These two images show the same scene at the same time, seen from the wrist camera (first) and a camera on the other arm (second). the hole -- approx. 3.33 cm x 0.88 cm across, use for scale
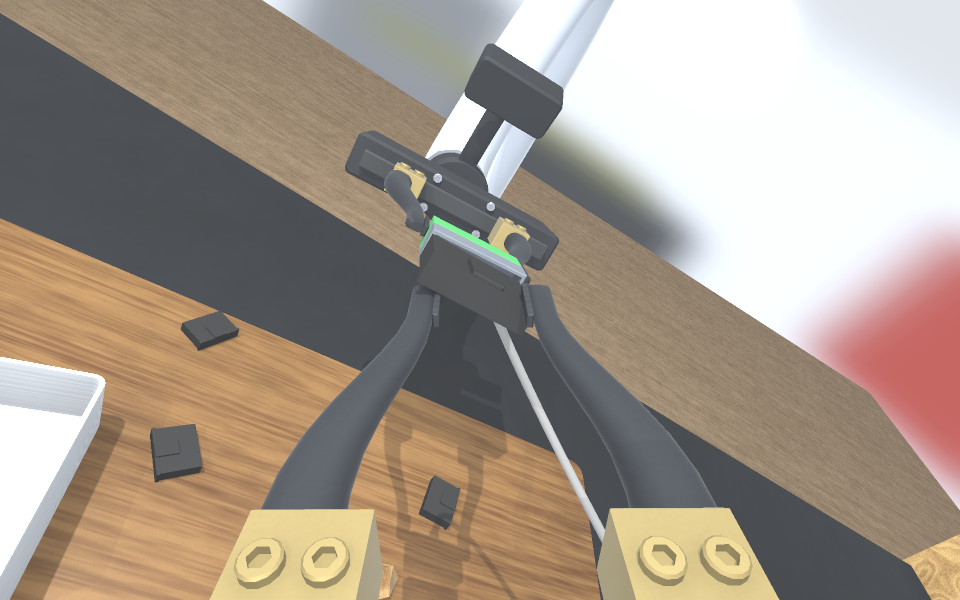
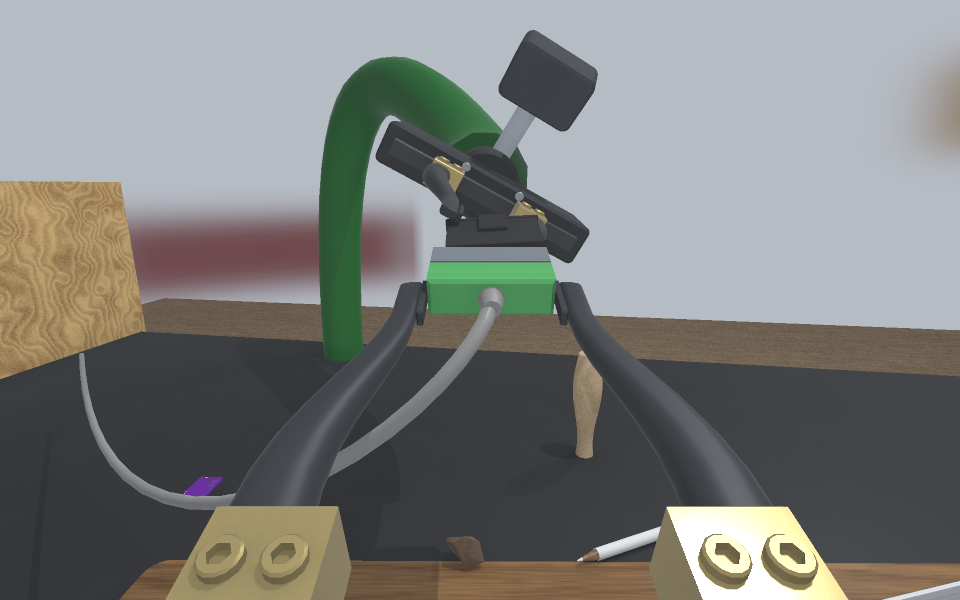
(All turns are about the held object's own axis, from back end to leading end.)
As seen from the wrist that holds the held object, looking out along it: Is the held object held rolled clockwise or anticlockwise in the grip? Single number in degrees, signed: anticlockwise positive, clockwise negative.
-31

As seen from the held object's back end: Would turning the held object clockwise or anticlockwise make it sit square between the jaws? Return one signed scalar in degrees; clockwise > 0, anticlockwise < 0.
-31

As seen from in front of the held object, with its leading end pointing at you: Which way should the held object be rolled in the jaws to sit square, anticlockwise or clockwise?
clockwise

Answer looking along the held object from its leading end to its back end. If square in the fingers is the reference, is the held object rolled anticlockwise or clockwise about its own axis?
anticlockwise

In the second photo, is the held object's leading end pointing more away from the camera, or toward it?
toward
